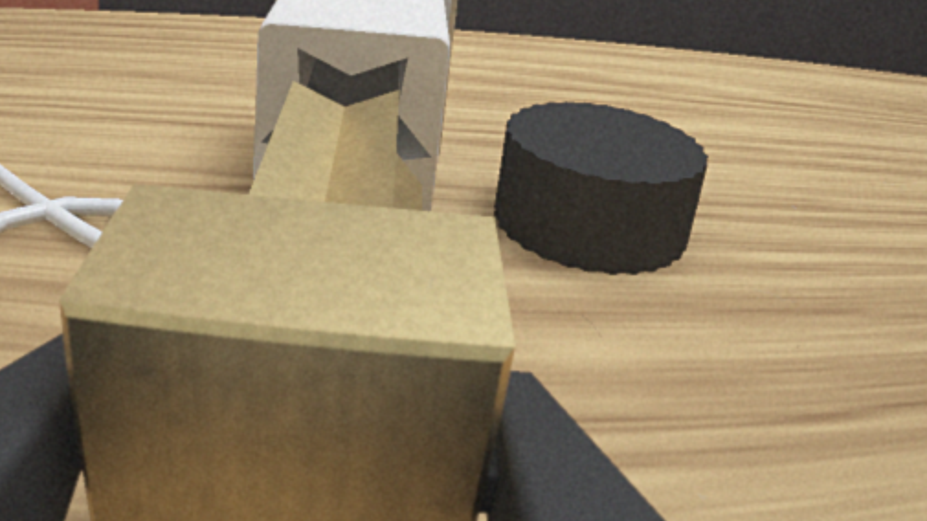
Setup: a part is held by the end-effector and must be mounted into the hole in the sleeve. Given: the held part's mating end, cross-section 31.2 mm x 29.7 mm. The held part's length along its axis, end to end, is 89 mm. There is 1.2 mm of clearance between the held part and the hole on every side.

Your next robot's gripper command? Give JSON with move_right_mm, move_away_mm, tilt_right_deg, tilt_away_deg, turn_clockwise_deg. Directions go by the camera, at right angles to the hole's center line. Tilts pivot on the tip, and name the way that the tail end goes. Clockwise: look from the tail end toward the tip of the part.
{"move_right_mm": 0.1, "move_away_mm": 0.5, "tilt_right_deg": 0, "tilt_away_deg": 0, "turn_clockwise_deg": 0}
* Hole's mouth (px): (347, 123)
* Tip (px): (341, 152)
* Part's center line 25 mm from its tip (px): (329, 213)
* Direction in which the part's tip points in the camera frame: [0.06, -0.39, 0.92]
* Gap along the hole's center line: 16.1 mm
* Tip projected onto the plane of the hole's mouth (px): (347, 121)
